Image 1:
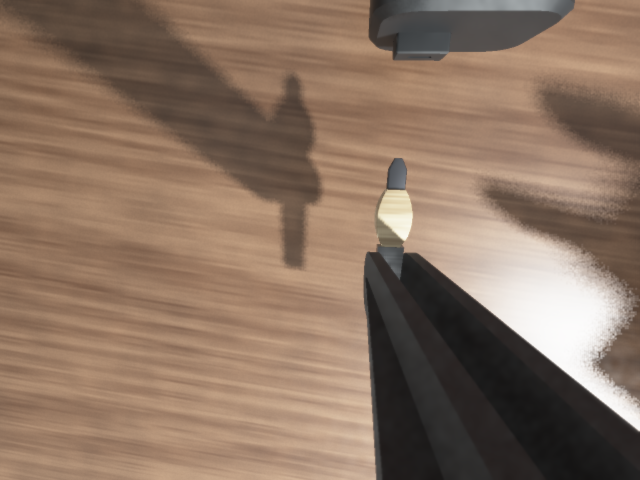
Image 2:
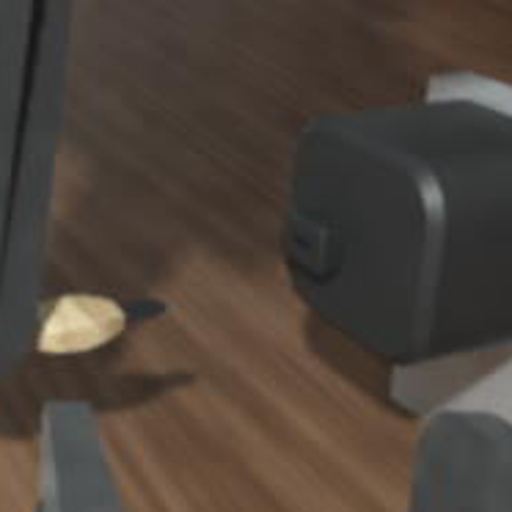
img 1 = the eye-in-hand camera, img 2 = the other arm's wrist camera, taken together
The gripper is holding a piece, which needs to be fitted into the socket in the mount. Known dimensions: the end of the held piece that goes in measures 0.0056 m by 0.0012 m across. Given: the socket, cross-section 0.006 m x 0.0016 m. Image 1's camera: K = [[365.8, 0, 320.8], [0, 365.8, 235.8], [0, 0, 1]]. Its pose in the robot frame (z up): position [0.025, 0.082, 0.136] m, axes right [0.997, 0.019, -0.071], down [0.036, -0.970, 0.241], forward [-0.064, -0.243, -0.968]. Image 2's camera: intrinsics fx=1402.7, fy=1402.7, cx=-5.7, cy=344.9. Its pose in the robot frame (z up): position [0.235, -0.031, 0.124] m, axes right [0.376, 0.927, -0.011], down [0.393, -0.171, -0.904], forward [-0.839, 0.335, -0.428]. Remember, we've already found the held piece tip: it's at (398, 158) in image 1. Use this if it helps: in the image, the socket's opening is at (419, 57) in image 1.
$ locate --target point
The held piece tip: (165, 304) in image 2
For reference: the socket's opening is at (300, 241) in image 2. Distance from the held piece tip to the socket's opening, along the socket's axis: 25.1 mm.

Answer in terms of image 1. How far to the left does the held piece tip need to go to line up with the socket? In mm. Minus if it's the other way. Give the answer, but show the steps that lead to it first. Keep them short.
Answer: Leading end at (398, 158), socket at (419, 57)
Gap along the axis ≈ 25.1 mm
Pushed straight in, it lands at (405, 64)
Its miss has a component of 13.7 px to the left
Scale that way ≈ 3.91 px/mm
Offset = 13.7 / 3.91 = 3.5 mm
Answer: -3.5
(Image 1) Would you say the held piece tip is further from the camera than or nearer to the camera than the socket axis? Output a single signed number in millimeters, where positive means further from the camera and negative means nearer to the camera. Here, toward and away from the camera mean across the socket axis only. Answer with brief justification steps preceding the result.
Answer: Image 1: leading end at (398, 158), socket at (419, 57)
Image 2: leading end at (165, 304), socket at (300, 241)
Let g be the gap along the axis, d the offset away from image 1's camera, and s the offset to the right in image 1
s ≈ -3.5 mm
In image 1 it looks 26.2 mm out along the axis: 0.98 g + 0.21 d = 26.2
In image 2 it looks 6.7 mm across the axis (down is positive): 0.96 d + 0.28 s = 6.7
Solving: g = 25.0 mm, d = 8.0 mm
Answer: 8.0
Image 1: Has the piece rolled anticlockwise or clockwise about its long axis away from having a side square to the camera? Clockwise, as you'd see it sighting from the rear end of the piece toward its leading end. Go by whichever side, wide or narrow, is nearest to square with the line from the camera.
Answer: clockwise
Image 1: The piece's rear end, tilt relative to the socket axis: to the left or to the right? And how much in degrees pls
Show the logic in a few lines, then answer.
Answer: Leading end at (398, 158)
30 mm back along its center line: (389, 255)
If it were straight, that would be at (391, 256)
The difference has a component of 2.7 px to the left
At about 3.27 px/mm, that's 2.7 / 3.27 = 0.8 mm
Its rear end leans asin(0.8 / 30) = 2° that way, so its leading end points to the right
Answer: left, 2 degrees
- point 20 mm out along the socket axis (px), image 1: (413, 139)
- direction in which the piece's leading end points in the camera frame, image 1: [0.04, -0.96, -0.27]
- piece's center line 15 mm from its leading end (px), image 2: (85, 320)
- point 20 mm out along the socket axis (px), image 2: (200, 259)
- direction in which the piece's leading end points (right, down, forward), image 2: [0.93, -0.19, 0.30]
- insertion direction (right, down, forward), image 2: [0.93, -0.17, 0.34]
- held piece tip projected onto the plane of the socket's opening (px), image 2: (289, 282)
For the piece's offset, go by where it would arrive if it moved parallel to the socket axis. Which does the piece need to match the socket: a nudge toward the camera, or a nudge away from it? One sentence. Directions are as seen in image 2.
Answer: It needs a nudge toward the camera.
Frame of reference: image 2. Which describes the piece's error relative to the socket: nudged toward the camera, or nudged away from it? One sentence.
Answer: It's nudged away from the camera.
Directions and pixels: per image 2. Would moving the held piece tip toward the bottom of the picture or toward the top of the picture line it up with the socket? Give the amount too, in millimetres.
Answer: up, 6.6 mm
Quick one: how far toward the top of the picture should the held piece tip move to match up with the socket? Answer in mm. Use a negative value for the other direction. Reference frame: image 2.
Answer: 6.6
